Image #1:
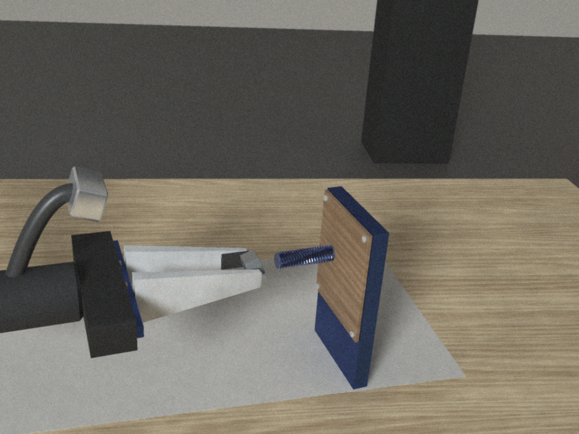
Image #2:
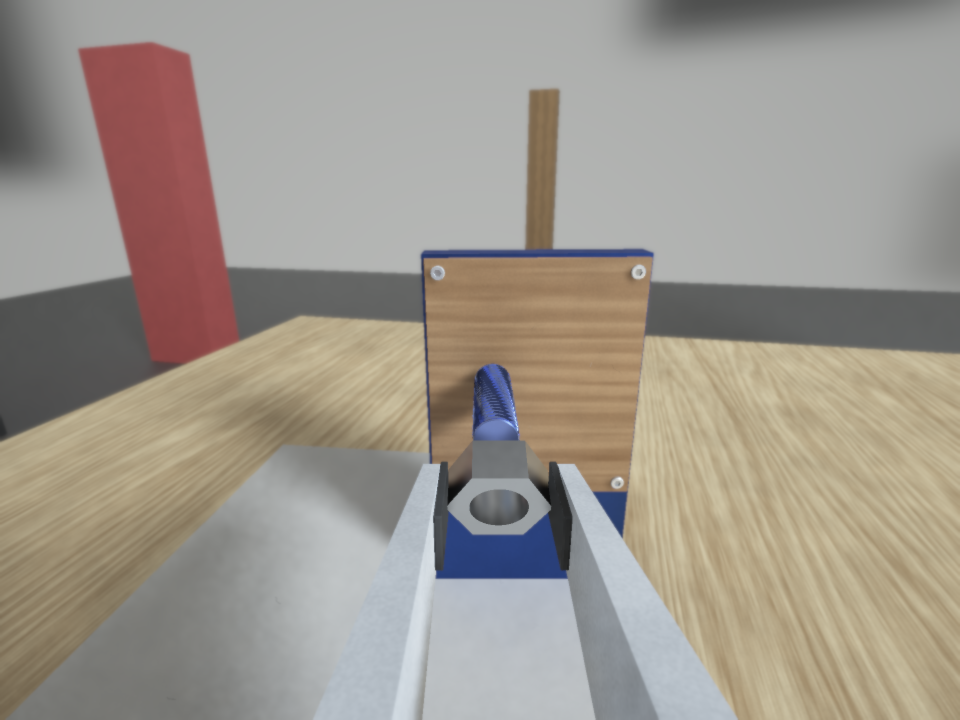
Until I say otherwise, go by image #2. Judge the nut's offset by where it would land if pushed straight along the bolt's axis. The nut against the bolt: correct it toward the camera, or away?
toward the camera

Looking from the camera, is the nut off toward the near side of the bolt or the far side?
Far side

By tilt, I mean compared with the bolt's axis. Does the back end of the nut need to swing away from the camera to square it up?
No

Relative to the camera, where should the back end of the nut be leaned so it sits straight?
Toward the camera
